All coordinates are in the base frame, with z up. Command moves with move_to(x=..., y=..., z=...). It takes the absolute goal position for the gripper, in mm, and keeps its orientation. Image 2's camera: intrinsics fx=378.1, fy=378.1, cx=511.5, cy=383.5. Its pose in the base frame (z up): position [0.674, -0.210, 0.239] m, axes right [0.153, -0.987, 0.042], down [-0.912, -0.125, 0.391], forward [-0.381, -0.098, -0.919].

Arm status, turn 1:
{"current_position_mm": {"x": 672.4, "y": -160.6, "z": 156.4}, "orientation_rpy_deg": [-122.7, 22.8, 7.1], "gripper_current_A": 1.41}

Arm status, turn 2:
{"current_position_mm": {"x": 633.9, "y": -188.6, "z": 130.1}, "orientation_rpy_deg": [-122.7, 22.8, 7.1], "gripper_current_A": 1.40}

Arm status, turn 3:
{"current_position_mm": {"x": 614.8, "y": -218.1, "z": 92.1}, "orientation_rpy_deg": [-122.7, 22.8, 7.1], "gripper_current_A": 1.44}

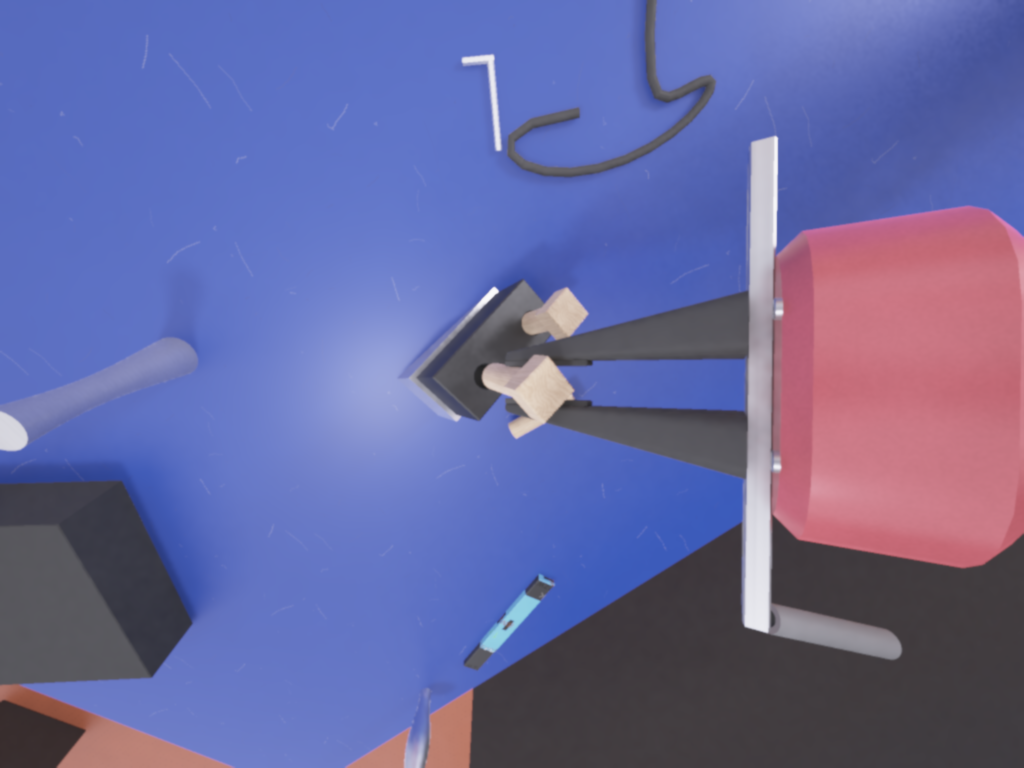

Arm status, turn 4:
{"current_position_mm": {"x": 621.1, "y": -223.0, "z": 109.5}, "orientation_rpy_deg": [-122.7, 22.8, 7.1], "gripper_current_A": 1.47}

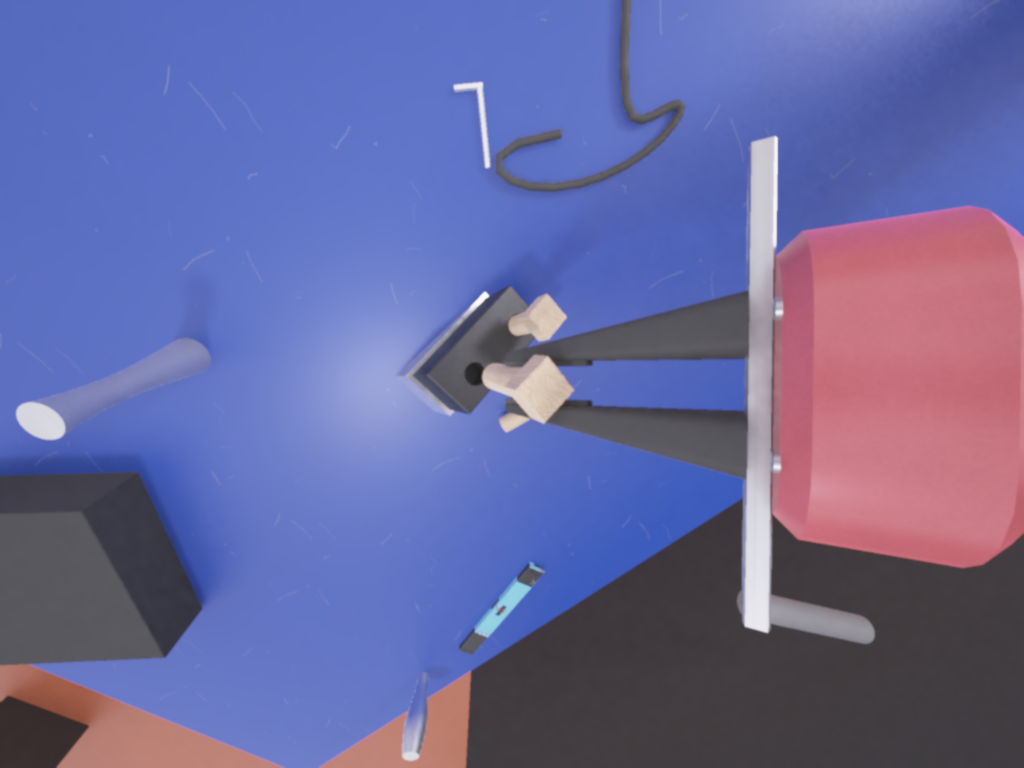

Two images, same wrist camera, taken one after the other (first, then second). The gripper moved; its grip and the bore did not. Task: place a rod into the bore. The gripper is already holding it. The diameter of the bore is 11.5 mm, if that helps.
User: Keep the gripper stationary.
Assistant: move_to(x=621.1, y=-223.0, z=109.5)
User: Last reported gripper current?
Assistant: 1.47 A
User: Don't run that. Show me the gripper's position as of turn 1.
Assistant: {"x": 672.4, "y": -160.6, "z": 156.4}
